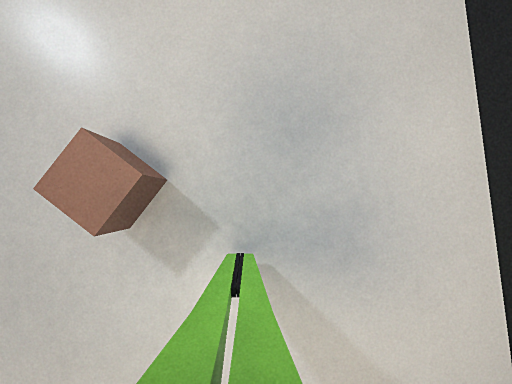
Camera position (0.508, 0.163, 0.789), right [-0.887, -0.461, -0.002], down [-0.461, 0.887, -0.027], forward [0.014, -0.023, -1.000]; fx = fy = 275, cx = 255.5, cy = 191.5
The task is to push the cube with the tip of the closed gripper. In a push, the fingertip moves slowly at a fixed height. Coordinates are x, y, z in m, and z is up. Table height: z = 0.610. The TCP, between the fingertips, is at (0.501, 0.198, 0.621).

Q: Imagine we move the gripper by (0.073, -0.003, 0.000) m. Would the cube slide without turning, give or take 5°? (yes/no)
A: yes

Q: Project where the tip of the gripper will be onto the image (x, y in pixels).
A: (136, 195)

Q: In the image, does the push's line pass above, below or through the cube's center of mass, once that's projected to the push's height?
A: Through it
